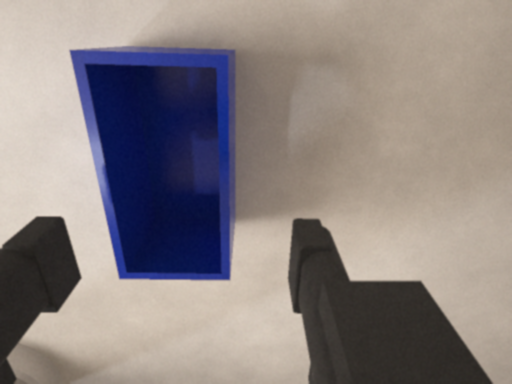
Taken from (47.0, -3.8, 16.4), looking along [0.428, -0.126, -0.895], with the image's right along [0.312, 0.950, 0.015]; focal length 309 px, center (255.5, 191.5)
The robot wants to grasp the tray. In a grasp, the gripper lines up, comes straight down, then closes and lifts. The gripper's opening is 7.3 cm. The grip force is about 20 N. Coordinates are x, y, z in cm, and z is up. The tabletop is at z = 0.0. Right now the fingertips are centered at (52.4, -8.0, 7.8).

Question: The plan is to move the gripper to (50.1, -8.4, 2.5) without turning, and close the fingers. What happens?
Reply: It's held firmly, and lifts cleanly.
